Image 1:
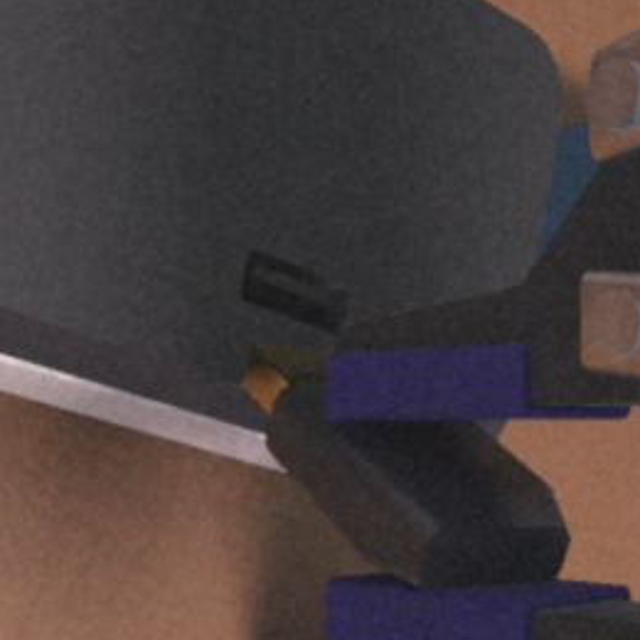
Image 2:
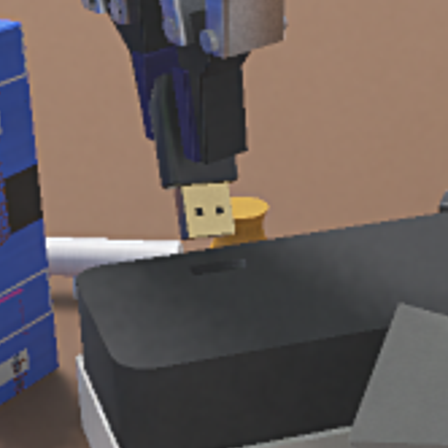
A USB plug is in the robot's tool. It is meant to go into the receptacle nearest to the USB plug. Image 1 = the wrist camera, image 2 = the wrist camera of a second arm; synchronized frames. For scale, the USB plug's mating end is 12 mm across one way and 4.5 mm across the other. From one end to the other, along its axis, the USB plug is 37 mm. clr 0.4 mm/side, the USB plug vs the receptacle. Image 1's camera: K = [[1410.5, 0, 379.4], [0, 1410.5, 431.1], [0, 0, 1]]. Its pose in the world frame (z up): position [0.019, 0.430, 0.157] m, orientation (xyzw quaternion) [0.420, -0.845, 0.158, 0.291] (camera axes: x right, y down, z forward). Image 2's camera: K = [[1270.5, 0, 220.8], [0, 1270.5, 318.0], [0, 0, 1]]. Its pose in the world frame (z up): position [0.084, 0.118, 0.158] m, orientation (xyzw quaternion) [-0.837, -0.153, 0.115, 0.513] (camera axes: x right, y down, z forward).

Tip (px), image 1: x=301, y=367
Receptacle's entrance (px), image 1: x=296, y=293
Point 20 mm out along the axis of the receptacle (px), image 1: x=425, y=271
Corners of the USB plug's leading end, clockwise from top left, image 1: x=250, y=342, x=360, y=350, x=350, y=391, x=240, y=386
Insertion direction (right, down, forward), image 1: [-0.62, 0.02, 0.78]
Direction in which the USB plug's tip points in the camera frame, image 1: [-0.45, -0.43, 0.78]
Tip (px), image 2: x=208, y=237
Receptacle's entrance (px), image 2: x=218, y=266
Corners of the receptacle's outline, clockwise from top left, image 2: x=187, y=266, x=242, y=258, x=249, y=267, x=194, y=275
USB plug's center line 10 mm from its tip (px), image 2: x=201, y=193
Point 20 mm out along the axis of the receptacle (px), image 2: x=215, y=181
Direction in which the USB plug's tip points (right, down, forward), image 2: [0.15, 0.99, -0.02]
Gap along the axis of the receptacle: 0.004 m
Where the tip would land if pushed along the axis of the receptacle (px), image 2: x=209, y=253
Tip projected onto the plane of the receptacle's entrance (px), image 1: x=279, y=369
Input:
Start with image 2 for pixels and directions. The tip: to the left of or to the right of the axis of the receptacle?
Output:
Left
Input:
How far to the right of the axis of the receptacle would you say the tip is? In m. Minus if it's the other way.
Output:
-0.002
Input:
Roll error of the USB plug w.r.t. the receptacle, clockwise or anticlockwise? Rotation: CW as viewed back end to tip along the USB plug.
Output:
Anticlockwise
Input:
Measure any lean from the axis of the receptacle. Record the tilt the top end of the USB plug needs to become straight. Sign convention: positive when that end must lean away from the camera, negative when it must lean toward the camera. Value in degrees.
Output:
-28°
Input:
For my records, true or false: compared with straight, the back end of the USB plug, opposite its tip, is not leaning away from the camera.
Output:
False
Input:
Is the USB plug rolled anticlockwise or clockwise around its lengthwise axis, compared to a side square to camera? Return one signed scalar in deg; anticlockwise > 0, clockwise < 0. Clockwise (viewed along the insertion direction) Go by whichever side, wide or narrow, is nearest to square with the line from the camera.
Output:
+29
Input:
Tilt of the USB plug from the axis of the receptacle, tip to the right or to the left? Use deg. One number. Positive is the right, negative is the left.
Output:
+6
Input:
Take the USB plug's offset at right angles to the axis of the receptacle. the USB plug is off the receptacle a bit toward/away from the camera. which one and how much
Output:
away, 8 mm
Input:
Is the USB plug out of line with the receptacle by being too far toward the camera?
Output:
No
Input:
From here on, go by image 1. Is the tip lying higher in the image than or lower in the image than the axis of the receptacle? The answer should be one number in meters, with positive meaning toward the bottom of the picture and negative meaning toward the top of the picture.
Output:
+0.007
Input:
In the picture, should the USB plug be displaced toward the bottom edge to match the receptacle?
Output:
No
